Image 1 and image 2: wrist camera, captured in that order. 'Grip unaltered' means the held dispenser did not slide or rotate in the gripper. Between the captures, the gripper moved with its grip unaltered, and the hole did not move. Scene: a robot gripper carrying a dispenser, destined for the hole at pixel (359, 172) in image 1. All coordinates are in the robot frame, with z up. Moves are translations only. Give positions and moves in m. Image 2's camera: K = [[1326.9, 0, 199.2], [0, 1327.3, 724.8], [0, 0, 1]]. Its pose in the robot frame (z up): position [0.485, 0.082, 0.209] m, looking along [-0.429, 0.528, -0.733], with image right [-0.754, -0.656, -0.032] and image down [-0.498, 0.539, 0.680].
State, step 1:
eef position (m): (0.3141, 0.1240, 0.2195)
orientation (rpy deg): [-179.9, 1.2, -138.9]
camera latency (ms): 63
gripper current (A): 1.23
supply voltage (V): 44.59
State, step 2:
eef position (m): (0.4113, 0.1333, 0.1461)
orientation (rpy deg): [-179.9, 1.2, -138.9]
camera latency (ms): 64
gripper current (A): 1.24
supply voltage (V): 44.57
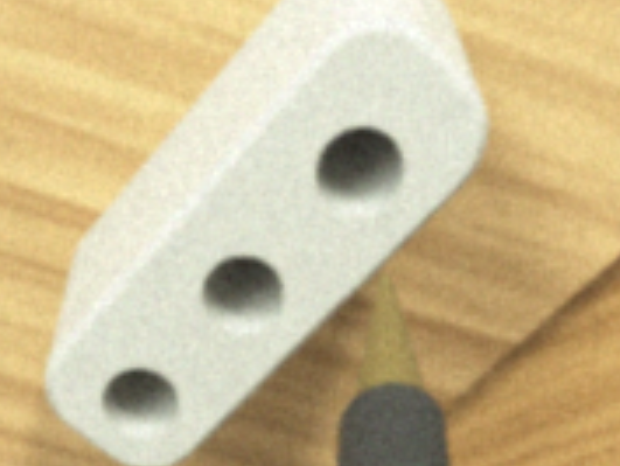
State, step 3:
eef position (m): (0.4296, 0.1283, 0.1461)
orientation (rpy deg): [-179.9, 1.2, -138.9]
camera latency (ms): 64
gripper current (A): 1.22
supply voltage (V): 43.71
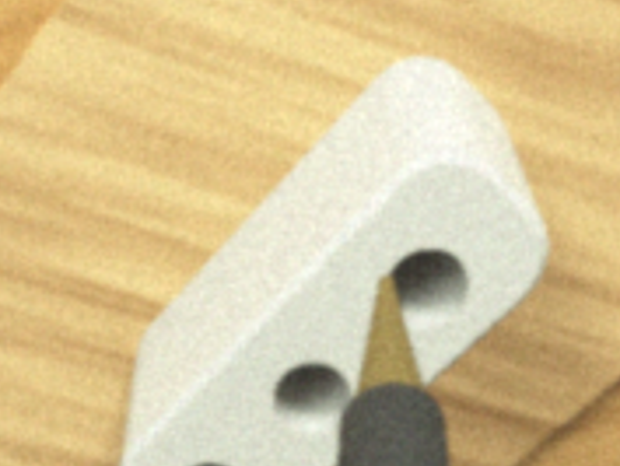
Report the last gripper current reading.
1.22 A
